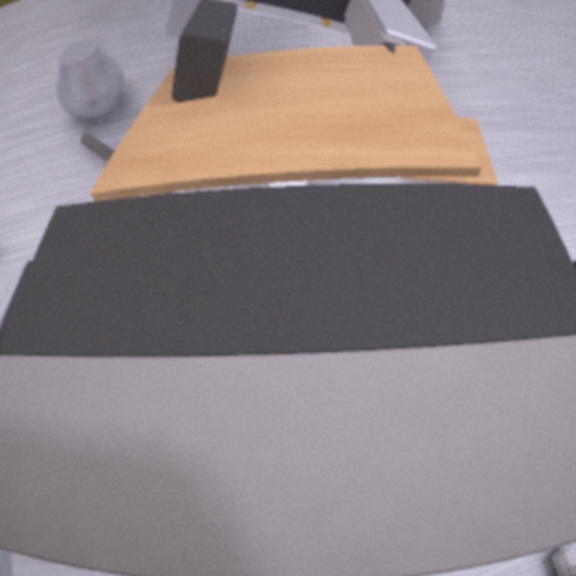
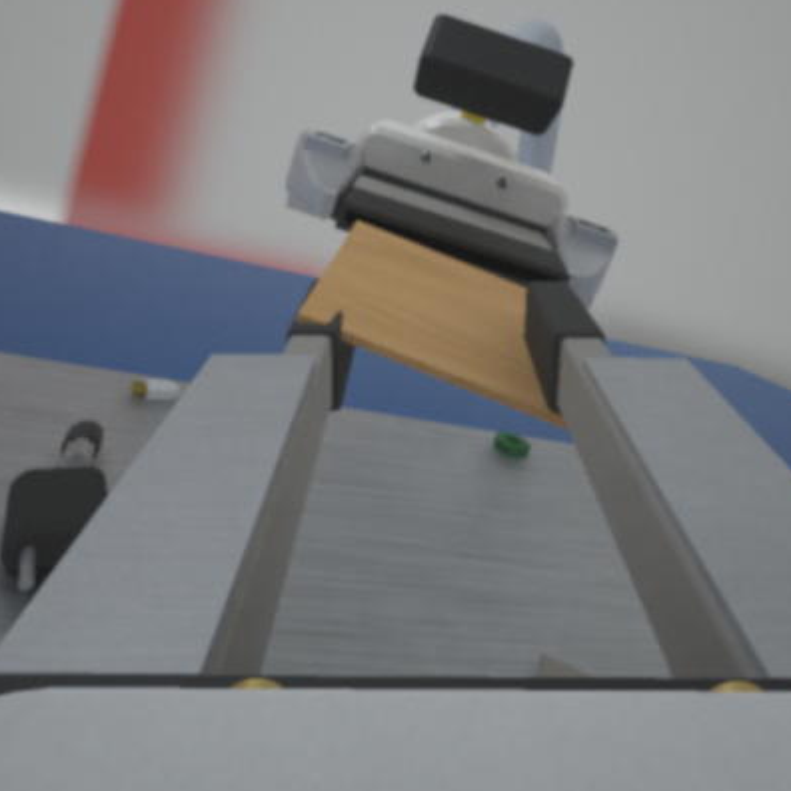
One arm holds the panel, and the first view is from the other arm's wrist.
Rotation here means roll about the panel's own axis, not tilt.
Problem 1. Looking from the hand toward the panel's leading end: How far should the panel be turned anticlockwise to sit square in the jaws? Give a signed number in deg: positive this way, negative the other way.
21

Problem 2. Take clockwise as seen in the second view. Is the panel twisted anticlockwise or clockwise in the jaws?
Clockwise

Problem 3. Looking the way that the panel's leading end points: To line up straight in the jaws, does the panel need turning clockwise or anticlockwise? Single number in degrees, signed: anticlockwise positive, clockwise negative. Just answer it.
21

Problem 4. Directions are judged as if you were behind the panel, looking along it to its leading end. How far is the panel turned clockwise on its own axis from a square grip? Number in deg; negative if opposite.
21
